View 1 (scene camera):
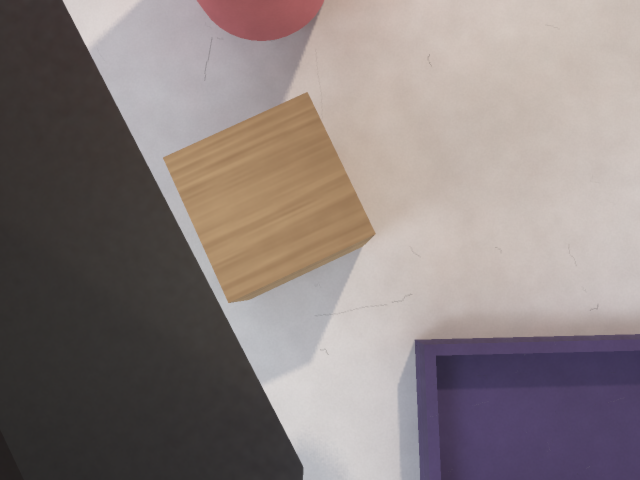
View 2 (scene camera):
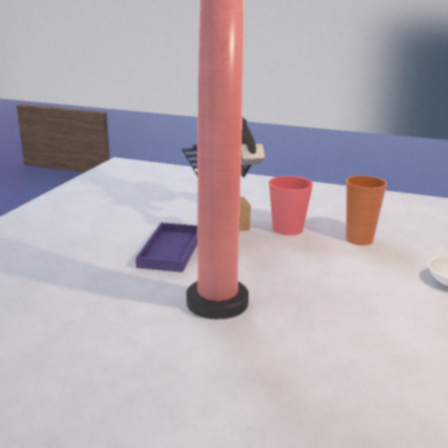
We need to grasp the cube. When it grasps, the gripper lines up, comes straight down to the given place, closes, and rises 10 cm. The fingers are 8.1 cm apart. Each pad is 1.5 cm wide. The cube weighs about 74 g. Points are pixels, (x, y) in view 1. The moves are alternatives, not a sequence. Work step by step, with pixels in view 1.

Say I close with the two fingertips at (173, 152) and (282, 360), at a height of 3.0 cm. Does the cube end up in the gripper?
Way in: clear.
The fingers overlap it by 2.0 cm from their tips.
Width at the pads: 4.9 cm
Once gripped, the pads press on it head-on.
Weight: about 74 g
Center of mass: (275, 207), 2.2 cm horizontally from the middle of where it's gripped
The pads can hold that.
Answer: Yes.

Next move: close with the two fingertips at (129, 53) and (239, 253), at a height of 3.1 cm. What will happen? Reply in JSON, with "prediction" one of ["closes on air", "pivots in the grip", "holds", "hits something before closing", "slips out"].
Way in: a finger hits the cube at (215, 270).
Answer: {"prediction": "hits something before closing"}

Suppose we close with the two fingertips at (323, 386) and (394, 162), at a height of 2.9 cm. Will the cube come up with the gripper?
Way in: clear.
The fingers overlap it by 2.1 cm from their tips.
They meet a corner or a slope.
That's too steep for friction to hold.
Answer: No.

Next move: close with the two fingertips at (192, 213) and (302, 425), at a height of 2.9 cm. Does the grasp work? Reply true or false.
Way in: a finger hits the cube at (195, 184).
Answer: false

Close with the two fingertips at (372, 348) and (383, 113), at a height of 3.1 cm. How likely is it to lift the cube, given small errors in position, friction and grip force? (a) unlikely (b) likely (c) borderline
Way in: clear.
The fingers overlap it by 1.9 cm from their tips.
They meet a corner or a slope.
That's too steep for friction to hold.
Answer: a

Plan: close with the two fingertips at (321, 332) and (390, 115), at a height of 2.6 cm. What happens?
Way in: clear.
The fingers overlap it by 2.4 cm from their tips.
They meet a corner or a slope.
That's too steep for friction to hold.
Answer: It slips out as the fingers close.
